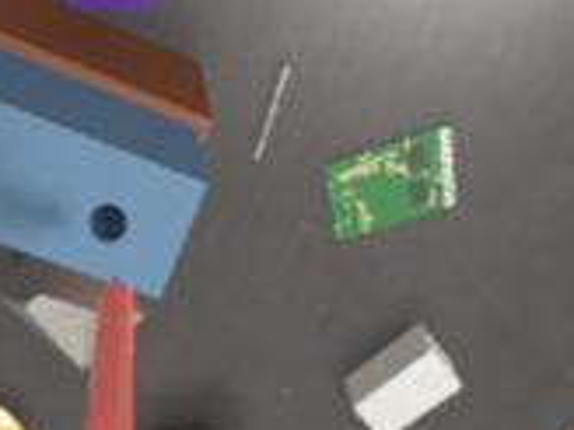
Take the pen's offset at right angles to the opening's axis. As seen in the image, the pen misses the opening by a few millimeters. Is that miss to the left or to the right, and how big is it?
To the right, 3 mm
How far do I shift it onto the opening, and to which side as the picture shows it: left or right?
3 mm to the left
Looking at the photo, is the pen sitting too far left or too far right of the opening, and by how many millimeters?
Too far right, 3 mm
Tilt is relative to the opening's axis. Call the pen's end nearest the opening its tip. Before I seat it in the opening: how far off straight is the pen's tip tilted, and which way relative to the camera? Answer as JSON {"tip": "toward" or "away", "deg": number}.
{"tip": "away", "deg": 4.8}
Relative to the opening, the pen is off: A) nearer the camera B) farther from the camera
A
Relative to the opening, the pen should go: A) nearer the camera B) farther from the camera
B
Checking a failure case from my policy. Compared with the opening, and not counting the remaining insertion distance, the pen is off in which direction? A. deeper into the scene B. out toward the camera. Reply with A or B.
B
